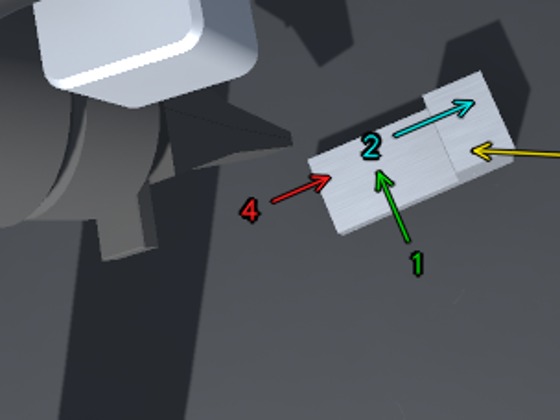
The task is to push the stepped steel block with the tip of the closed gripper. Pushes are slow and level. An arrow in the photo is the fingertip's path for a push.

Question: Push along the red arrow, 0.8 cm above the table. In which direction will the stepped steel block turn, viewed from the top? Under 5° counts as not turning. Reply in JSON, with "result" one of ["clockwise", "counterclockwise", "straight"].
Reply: {"result": "straight"}
